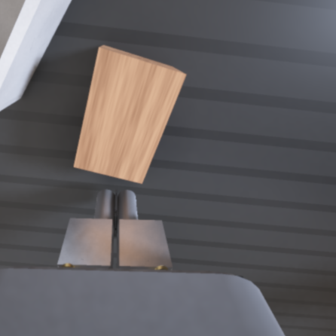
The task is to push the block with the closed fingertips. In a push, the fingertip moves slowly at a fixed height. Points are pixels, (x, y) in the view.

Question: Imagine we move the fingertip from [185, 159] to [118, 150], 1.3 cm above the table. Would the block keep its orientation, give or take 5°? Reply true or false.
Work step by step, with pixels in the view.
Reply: In the view, it goes mostly left.
The center of mass is at [123, 116].
The push's line passes below the center of mass.
Pushing left, below the center of mass, turns it clockwise.
Answer: false
